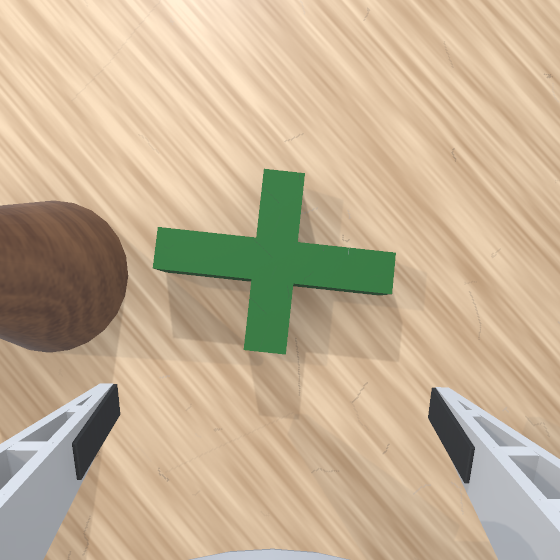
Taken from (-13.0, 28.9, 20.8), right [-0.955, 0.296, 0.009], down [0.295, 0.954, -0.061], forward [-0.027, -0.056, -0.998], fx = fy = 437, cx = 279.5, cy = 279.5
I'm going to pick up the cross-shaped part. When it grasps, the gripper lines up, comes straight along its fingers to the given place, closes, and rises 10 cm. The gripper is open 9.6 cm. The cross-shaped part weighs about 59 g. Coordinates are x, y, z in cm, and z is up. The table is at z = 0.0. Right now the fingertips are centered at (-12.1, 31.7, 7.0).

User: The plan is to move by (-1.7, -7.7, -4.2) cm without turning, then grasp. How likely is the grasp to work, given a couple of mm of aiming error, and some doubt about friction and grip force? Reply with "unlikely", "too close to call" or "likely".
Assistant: unlikely
